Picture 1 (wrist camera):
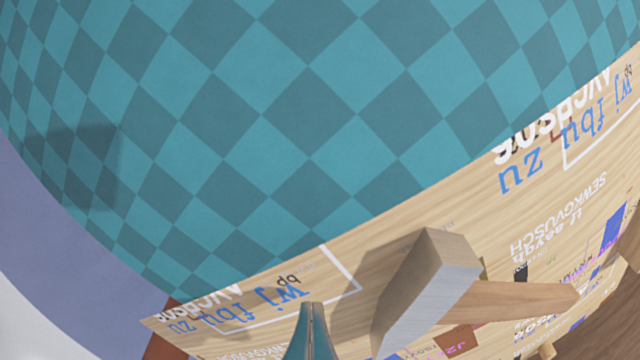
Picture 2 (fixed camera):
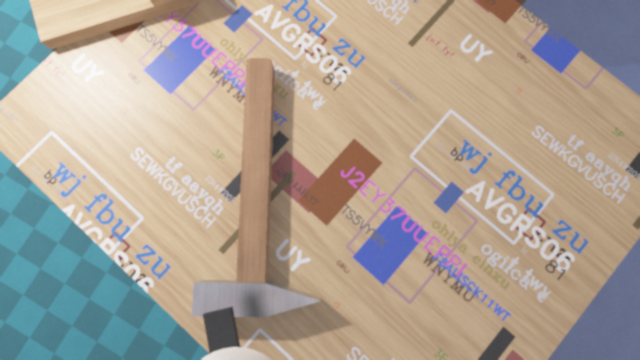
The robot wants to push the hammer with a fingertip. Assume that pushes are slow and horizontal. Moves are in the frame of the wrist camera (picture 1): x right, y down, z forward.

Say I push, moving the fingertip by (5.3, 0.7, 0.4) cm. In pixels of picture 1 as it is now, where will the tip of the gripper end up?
(418, 307)

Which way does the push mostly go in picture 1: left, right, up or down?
right

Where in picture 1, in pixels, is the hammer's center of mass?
(431, 301)

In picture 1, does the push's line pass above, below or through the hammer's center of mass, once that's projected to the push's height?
Through it

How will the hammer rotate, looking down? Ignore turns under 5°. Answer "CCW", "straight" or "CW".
straight
